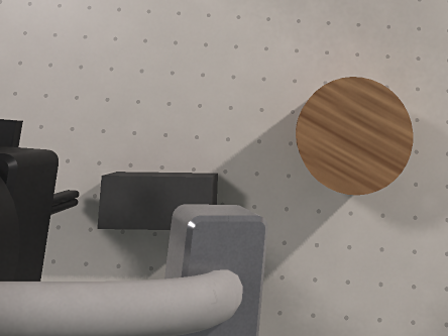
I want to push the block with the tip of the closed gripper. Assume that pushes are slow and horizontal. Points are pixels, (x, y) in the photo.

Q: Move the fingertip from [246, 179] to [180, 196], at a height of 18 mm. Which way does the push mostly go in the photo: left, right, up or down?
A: left

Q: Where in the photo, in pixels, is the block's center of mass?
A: [160, 199]

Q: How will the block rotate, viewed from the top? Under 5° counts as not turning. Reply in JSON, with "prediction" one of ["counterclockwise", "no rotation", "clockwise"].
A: {"prediction": "no rotation"}
